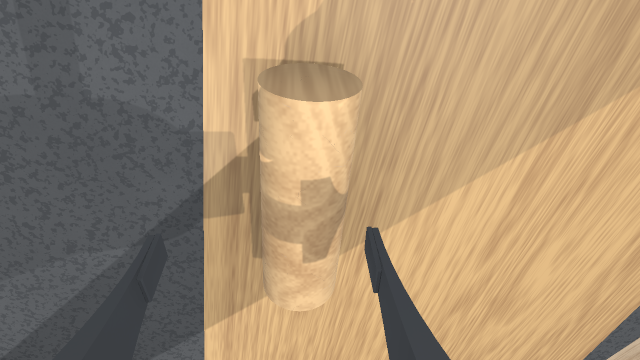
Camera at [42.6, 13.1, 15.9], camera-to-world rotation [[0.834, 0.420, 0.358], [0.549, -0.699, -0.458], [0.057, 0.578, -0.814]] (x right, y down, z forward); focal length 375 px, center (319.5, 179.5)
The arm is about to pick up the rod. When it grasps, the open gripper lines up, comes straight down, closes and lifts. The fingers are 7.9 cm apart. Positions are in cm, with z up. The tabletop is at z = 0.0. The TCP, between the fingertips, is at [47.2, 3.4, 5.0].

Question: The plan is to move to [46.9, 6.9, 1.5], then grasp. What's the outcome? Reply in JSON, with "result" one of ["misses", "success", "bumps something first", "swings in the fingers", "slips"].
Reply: {"result": "success"}

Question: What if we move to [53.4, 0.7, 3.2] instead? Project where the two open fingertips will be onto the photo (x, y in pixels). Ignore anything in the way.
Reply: [272, 293] and [421, 287]

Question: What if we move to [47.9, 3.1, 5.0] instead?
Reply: [179, 254] and [374, 247]
